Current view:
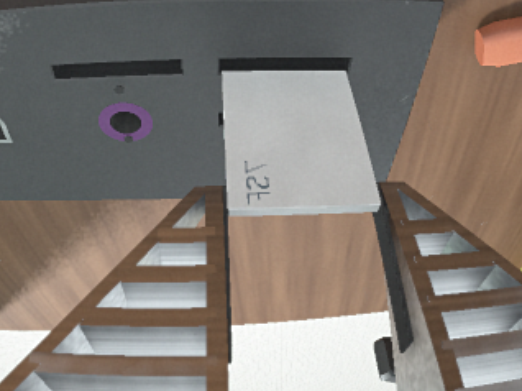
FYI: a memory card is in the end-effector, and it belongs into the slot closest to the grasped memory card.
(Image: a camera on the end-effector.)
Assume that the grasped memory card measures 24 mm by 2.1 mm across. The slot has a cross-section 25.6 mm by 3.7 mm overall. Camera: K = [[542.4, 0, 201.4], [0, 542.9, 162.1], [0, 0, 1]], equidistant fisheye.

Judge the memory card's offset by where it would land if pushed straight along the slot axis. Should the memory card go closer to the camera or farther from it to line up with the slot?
Closer
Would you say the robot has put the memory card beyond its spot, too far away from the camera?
Yes
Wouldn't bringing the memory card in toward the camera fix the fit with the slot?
Yes
